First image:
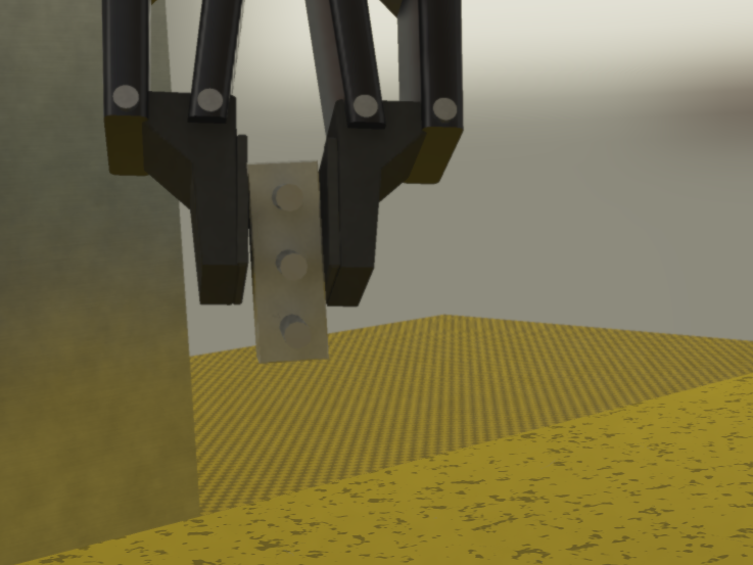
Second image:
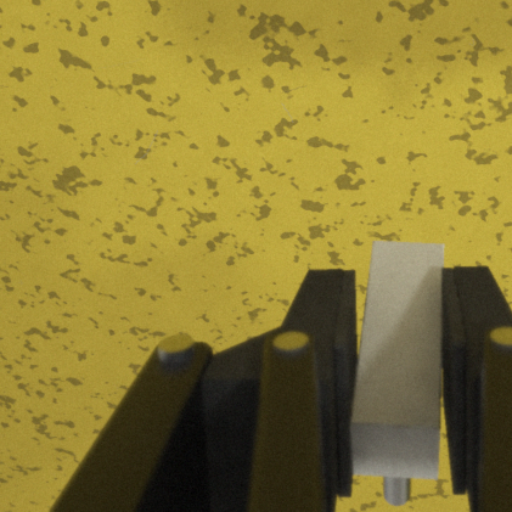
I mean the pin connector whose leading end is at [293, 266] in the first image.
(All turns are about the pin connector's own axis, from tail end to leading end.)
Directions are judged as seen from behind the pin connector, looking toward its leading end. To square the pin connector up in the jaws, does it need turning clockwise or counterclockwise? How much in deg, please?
Counterclockwise, 4 degrees
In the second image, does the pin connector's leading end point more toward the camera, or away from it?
Away
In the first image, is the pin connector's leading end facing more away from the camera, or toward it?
Toward
